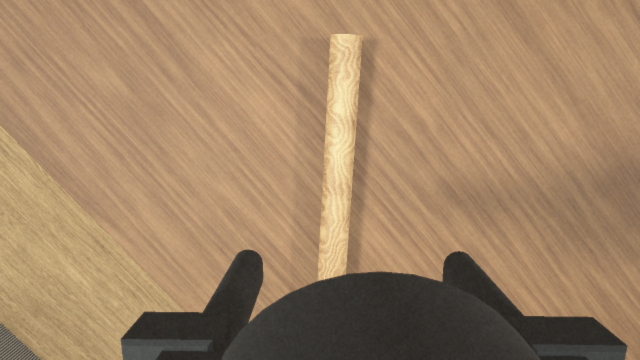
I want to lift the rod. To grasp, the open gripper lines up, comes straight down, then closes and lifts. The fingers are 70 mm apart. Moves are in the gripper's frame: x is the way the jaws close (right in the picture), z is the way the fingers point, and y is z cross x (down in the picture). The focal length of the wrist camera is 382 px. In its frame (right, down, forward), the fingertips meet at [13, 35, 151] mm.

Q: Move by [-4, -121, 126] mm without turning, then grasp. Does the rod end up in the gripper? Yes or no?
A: No
